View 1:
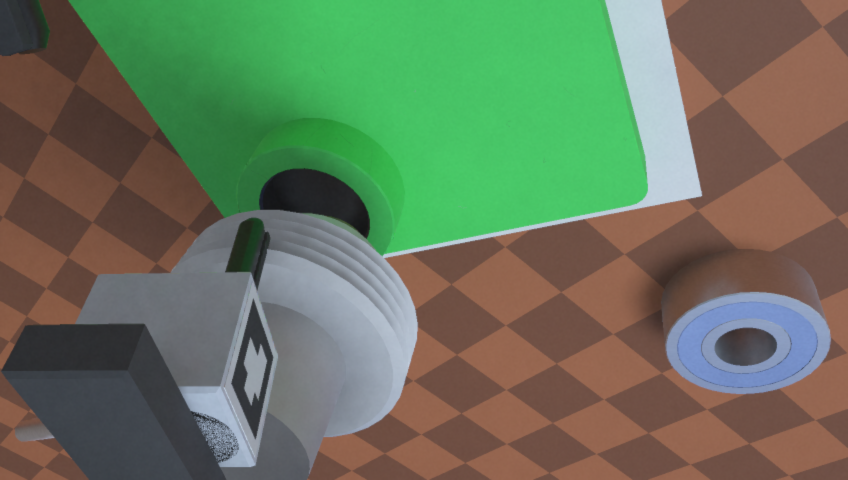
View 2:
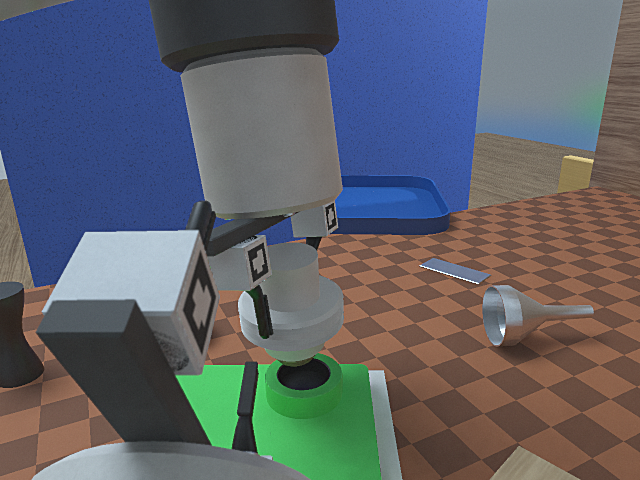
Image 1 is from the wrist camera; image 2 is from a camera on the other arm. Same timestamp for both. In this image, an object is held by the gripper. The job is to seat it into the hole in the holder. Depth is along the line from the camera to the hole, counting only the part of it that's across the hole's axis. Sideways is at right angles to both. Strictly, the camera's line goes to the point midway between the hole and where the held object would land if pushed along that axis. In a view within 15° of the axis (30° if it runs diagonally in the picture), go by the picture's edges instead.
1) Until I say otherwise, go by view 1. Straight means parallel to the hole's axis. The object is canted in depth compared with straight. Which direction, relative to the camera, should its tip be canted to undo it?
Toward the camera
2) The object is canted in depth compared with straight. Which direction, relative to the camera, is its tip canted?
Away from the camera
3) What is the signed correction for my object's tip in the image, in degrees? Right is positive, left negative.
-2.5°
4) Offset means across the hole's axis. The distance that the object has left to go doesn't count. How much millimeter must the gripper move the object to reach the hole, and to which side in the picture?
6 mm to the left
